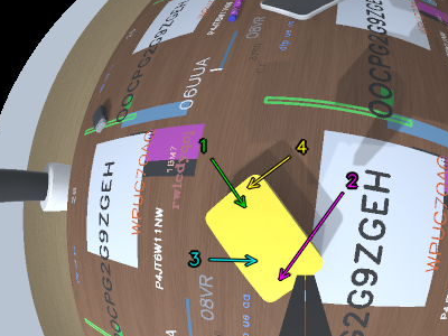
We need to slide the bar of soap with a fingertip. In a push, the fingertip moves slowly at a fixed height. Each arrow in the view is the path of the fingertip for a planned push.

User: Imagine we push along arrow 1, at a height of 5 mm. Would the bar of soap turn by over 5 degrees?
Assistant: No
